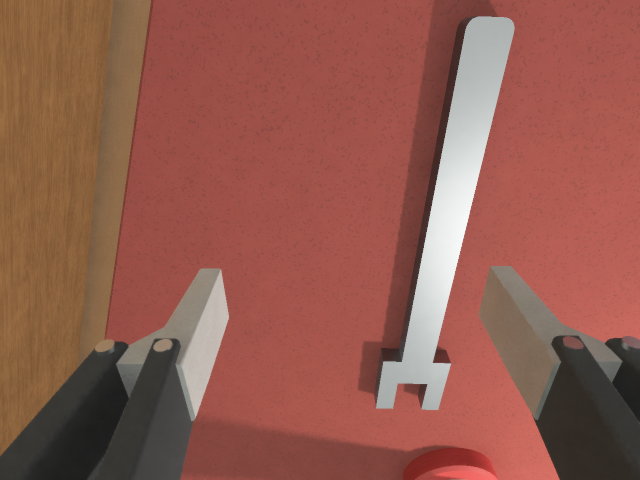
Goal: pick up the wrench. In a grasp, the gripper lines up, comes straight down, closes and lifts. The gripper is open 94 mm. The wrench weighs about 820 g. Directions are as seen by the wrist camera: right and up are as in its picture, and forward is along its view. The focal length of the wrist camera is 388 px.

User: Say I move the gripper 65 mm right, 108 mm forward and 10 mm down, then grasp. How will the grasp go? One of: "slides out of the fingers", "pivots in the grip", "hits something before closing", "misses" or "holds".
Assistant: misses
